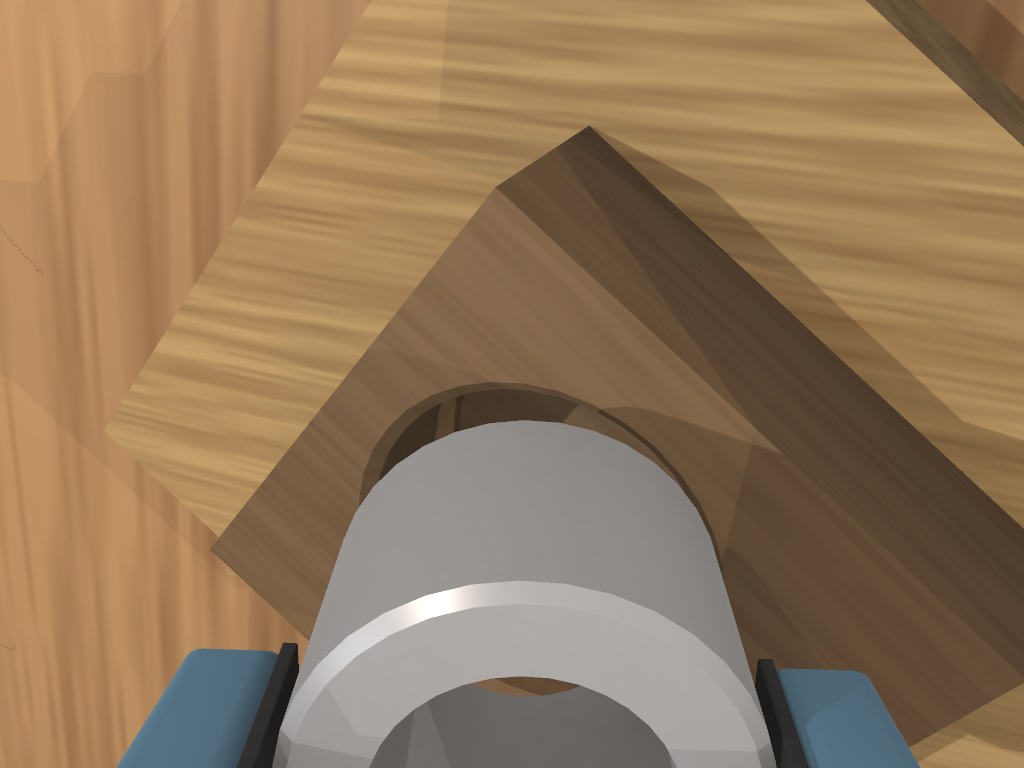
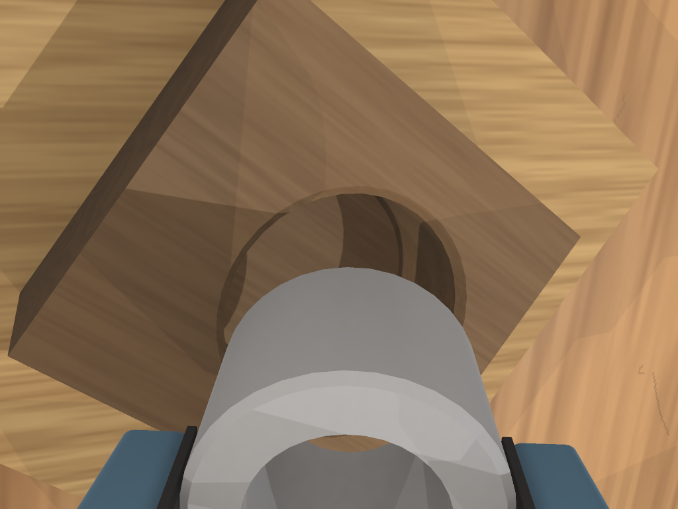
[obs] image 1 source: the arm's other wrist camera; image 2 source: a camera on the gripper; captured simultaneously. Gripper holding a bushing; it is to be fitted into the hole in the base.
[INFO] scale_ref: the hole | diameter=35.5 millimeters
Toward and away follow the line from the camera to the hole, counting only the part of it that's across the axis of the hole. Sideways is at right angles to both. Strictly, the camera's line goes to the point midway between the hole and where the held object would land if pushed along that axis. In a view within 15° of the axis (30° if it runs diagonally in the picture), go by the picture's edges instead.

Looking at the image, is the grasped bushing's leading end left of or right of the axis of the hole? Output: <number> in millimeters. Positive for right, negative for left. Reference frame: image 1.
1.5
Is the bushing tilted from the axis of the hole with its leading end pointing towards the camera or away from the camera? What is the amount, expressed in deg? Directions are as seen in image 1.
14° away
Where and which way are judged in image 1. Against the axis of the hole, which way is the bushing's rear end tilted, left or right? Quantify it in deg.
16° right
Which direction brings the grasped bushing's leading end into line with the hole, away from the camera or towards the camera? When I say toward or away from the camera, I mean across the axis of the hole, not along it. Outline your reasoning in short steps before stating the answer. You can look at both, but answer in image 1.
Image 1: leading end at [527, 596], hole at [530, 560]
Image 2: leading end at [349, 385], hole at [348, 317]
Let g be the gap along the axis, d the offset away from image 1's camera, and s the offset to the right in image 1
s ≈ 1.5 mm
In image 1 it looks 2.7 mm out along the axis: 0.64 g + 0.77 d - 0.01 s = 2.7
In image 2 it looks 6.1 mm across the axis (down is positive): -0.93 d + 0.37 s = 6.1
Solving: g = 11.4 mm, d = -6.0 mm
Answer: Away
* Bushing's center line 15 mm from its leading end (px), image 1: [525, 706]
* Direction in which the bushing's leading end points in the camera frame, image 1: [0.02, -0.36, 0.93]
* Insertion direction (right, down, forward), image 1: [0.37, -0.40, 0.84]
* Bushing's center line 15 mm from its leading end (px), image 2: [348, 457]
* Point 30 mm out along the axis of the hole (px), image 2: [446, 414]
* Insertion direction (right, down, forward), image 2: [-0.33, -0.26, 0.91]
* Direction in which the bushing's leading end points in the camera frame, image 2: [0.02, -0.36, 0.93]
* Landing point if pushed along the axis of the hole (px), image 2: [321, 351]
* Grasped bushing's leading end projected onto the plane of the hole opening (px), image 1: [570, 528]
